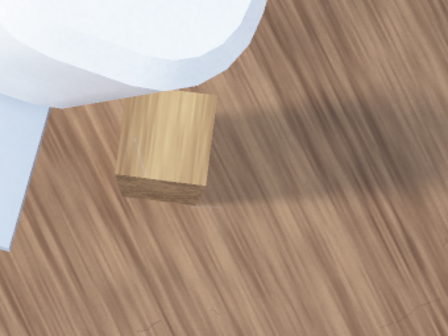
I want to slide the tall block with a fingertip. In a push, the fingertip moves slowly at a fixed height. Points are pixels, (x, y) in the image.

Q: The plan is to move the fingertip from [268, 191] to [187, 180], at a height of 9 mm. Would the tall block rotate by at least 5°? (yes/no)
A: yes
